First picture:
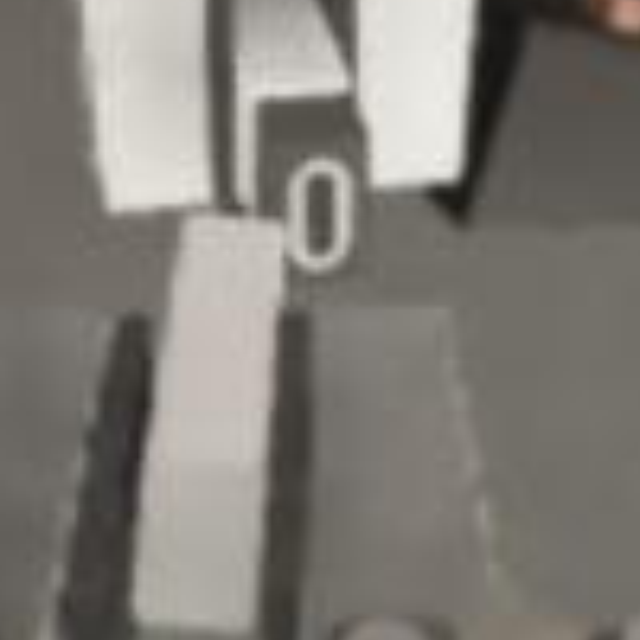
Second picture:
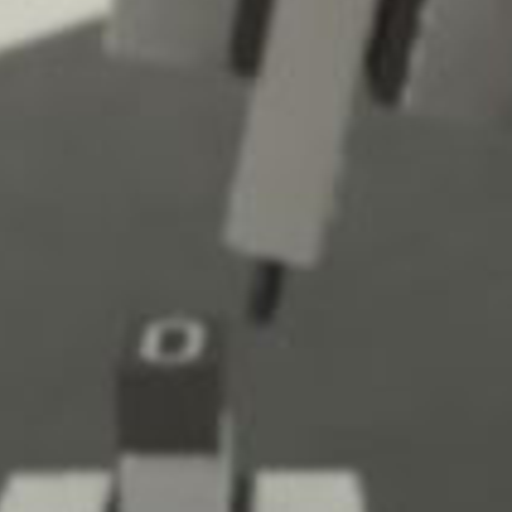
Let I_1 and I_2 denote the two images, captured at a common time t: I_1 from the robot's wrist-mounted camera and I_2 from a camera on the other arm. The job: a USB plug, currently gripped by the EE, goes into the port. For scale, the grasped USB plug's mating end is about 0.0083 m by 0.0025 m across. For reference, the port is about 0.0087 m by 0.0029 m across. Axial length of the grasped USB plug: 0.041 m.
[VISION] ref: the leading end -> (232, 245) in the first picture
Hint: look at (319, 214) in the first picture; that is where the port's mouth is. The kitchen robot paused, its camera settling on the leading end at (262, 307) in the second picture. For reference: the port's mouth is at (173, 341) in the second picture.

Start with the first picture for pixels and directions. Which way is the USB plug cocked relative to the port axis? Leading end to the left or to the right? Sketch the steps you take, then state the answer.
Leading end at (232, 245)
30 mm back along its center line: (209, 449)
If it were straight, that would be at (298, 477)
The difference has a component of 75.5 px to the left
At about 14.35 px/mm, that's 75.5 / 14.35 = 5.3 mm
Its rear end leans asin(5.3 / 30) = 10° that way, so its leading end points to the right
So: Right
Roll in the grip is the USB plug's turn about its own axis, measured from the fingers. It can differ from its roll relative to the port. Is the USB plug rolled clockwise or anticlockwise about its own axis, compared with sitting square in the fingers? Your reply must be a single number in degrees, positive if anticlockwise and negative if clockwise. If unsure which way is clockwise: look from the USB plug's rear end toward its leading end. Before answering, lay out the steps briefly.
Across its leading end, its midline runs from (217, 243) to (247, 246)
Square in the fingers, that would run from (217, 245) to (247, 244)
So it's rolled about 7° clockwise
So: -7
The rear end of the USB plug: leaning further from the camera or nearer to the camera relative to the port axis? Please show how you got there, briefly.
Leading end at (232, 245)
30 mm back along its center line: (209, 449)
If it were straight, that would be at (298, 477)
The difference has a component of 47.8 px nearer to the camera
At about 11.11 px/mm, that's 47.8 / 11.11 = 4.3 mm
Its rear end leans asin(4.3 / 30) = 8° that way, so its leading end points further from the camera
So: Nearer
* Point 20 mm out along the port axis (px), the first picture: (369, 354)
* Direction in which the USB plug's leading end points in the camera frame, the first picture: [-0.01, -0.37, 0.93]
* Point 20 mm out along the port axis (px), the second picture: (166, 117)
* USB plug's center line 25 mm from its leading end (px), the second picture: (320, 34)
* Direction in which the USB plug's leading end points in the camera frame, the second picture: [-0.21, 0.91, 0.35]
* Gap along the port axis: 2.9 mm
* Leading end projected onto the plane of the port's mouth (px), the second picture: (262, 339)
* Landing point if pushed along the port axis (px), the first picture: (226, 225)
